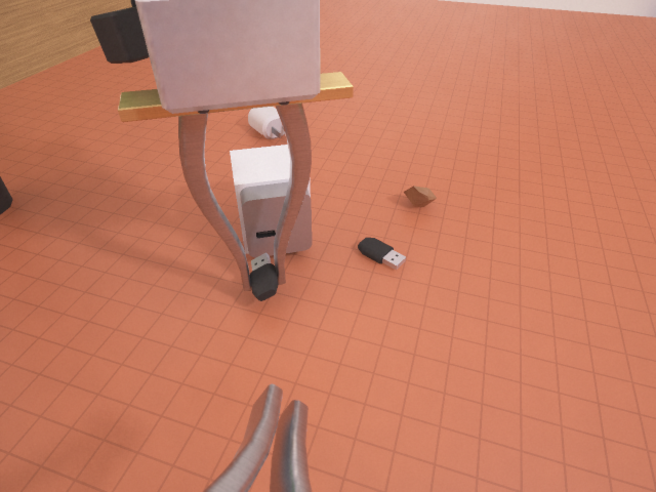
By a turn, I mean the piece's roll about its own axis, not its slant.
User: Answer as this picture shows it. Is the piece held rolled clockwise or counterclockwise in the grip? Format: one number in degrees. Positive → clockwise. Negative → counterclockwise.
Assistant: -26
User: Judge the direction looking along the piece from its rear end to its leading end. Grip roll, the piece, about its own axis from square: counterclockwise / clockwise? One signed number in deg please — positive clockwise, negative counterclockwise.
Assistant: -26
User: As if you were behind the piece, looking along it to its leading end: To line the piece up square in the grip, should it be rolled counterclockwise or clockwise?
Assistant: Clockwise
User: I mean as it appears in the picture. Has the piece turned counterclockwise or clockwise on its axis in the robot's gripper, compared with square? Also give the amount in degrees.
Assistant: 26° counterclockwise
